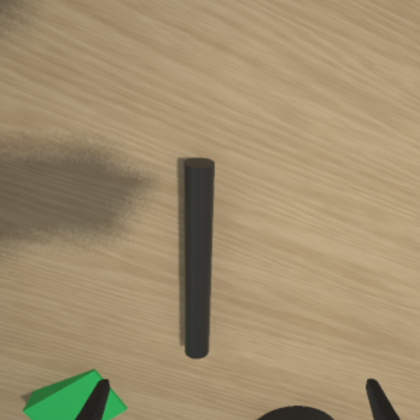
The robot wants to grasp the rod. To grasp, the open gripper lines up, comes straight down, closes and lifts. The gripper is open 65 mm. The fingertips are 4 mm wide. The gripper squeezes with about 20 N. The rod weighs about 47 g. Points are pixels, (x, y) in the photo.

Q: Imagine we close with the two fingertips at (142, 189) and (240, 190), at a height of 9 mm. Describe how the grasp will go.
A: It's held firmly, and lifts cleanly.
